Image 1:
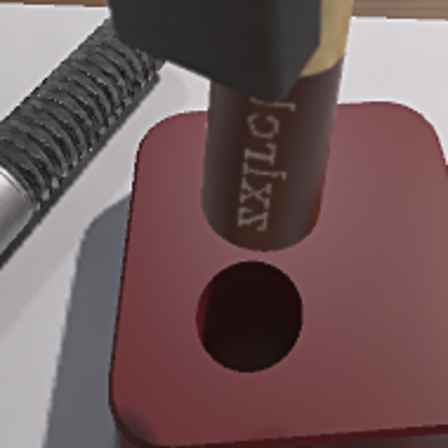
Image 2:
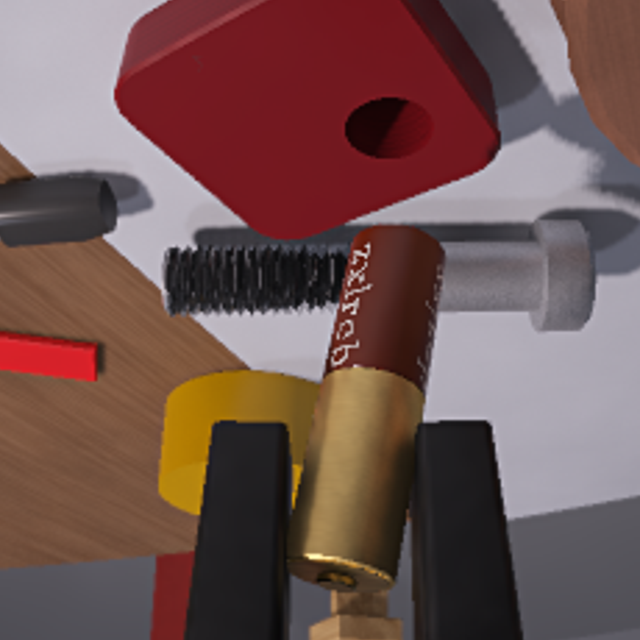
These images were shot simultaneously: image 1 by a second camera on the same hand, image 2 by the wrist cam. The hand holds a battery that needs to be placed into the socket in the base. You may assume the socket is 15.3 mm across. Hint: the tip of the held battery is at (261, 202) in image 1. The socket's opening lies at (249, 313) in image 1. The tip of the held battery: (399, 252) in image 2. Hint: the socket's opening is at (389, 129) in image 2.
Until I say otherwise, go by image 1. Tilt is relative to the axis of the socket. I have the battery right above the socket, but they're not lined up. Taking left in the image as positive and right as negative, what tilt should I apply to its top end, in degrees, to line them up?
6°
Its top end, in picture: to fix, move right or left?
left
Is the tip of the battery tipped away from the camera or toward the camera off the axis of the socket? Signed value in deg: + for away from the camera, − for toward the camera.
-9
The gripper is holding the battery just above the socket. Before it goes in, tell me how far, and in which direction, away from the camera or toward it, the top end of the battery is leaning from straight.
9 degrees, away from the camera
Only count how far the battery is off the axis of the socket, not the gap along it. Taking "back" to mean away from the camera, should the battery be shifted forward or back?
back
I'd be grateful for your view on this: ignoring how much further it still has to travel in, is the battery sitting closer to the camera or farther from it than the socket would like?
closer
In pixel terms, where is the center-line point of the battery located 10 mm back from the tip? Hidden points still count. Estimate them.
(268, 137)
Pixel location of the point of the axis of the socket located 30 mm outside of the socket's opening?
(243, 180)
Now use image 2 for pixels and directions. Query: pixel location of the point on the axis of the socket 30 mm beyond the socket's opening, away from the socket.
(396, 273)
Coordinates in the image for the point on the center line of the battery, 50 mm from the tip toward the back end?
(337, 577)
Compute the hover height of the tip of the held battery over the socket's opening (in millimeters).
28 mm
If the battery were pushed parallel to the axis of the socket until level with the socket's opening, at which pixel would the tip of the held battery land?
(391, 119)
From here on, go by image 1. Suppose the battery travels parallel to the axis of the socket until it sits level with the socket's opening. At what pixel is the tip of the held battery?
(264, 324)
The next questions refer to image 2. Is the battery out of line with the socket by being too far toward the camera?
Yes
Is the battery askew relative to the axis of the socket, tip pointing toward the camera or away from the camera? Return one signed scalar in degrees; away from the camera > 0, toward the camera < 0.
+2
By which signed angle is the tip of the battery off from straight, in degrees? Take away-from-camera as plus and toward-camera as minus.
+2°
